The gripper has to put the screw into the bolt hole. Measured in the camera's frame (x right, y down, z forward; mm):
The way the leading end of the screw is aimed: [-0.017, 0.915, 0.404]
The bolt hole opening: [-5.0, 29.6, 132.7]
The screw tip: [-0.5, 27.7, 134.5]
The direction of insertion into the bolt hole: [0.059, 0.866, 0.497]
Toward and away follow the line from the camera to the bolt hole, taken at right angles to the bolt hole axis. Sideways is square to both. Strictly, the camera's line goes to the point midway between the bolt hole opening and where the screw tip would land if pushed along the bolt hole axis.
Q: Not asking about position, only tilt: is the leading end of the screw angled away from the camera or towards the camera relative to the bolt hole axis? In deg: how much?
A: towards, 5.7 degrees
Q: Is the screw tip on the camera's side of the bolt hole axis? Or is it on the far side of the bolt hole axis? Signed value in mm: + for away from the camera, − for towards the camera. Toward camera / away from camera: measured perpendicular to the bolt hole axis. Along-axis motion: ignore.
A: 2.1
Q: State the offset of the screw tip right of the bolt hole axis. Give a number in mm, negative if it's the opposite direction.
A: 4.7
